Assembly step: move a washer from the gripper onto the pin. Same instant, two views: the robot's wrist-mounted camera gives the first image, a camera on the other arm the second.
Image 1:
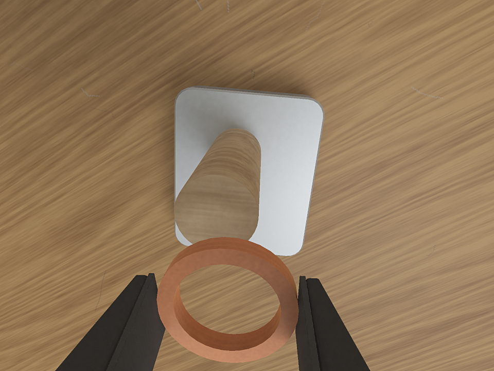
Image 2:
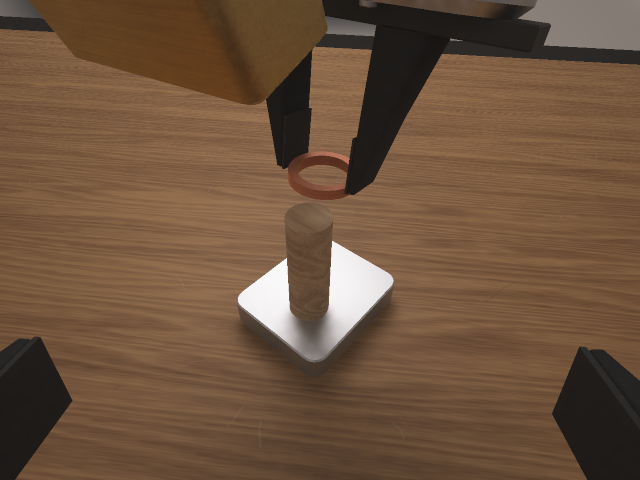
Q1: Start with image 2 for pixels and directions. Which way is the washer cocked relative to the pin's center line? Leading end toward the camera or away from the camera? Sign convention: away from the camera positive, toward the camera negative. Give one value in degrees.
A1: 0.6
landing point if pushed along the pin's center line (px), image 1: (233, 271)
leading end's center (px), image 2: (323, 179)
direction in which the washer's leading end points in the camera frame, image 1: [0.08, -0.36, 0.93]

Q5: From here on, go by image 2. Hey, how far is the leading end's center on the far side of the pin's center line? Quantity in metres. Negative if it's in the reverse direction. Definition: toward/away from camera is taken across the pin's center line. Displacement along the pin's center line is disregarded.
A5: 0.0146

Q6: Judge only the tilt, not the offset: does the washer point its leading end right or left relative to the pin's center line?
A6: left
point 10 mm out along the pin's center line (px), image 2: (308, 197)
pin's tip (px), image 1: (216, 215)
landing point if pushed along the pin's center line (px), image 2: (323, 196)
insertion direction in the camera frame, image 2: [-0.03, 0.75, 0.66]
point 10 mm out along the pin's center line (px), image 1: (209, 236)
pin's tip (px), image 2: (308, 217)

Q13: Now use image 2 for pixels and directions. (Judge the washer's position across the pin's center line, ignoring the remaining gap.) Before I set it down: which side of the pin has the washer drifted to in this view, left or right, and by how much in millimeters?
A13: Right, 5.9 millimeters

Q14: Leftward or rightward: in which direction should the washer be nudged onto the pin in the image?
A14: Leftward
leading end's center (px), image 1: (229, 295)
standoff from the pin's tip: 0.0088 m

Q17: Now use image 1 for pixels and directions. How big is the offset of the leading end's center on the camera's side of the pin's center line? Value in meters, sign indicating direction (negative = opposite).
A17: -0.0141

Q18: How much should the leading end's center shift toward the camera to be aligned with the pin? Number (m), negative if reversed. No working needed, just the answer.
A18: 0.0141
